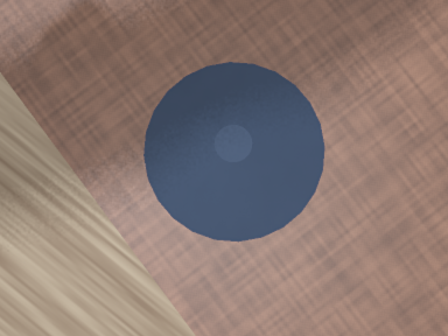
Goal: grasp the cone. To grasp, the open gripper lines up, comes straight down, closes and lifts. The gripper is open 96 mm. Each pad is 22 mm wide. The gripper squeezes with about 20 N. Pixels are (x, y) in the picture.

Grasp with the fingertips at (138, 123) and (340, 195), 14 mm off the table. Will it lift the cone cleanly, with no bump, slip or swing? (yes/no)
no
